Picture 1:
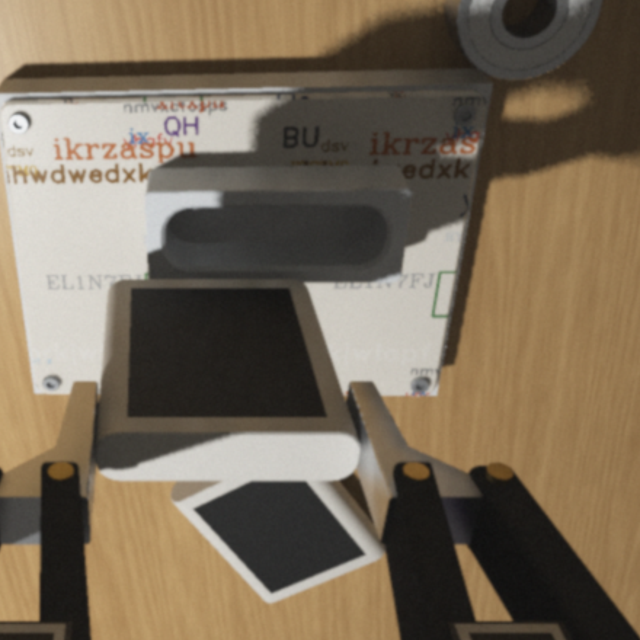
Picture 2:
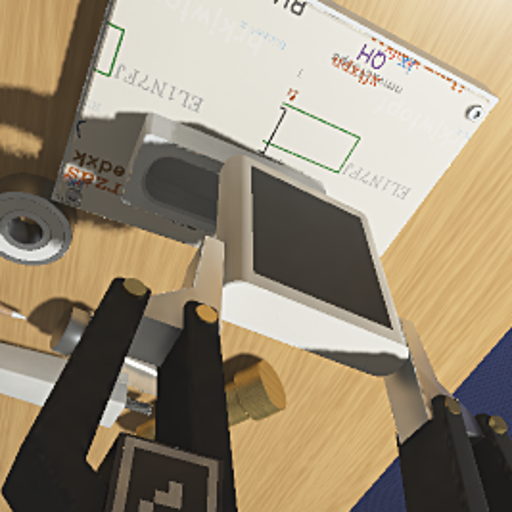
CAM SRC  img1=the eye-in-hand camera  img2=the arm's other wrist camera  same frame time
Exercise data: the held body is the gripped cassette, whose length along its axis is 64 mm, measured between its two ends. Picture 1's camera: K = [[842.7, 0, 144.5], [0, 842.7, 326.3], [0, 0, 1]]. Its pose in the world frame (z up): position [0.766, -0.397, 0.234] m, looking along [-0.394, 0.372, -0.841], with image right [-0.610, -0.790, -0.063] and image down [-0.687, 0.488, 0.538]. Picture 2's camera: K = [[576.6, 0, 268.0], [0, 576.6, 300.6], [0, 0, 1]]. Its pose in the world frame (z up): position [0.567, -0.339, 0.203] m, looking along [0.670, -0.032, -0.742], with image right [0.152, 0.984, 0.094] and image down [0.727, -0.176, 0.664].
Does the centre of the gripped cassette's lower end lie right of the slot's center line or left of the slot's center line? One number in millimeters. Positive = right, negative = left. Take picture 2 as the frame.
22.7
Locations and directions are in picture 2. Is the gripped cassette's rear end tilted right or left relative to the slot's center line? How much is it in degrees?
3° left
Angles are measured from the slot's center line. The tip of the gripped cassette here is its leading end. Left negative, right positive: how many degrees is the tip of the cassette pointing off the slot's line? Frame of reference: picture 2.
3°
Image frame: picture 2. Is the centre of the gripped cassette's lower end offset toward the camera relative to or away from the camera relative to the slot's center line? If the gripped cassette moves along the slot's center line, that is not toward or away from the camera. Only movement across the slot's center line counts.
Toward
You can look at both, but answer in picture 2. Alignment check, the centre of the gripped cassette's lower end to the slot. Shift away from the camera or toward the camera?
Away
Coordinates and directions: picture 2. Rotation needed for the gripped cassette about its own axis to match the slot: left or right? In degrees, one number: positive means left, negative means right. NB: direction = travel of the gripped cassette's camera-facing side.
2
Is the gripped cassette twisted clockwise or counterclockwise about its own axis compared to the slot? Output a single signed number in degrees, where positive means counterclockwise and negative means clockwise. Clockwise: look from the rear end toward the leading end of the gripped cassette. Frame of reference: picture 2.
-2
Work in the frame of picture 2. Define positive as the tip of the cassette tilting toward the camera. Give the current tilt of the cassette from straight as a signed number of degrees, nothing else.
-2
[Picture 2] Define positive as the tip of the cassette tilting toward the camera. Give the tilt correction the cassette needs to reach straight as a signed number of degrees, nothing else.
2
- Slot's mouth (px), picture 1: (275, 238)
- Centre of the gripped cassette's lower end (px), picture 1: (207, 299)
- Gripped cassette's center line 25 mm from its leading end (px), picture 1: (214, 351)
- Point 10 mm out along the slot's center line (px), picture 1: (277, 256)
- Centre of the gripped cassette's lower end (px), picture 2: (296, 200)
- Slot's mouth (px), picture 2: (228, 204)
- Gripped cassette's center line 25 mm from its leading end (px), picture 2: (302, 243)
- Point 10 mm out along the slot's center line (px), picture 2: (230, 221)
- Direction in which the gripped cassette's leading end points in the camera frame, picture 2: [-0.03, -0.65, 0.76]
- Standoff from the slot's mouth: 7.1 mm
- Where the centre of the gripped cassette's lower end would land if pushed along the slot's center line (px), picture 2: (293, 188)
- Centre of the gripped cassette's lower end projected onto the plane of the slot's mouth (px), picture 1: (207, 286)
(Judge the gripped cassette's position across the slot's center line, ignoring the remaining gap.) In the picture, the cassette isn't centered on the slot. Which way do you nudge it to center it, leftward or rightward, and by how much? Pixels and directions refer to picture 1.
Rightward, 18.8 mm
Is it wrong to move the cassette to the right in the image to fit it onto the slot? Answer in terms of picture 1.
No
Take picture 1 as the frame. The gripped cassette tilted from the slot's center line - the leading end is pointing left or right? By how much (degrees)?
4° left
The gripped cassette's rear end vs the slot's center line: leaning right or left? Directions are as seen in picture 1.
Right
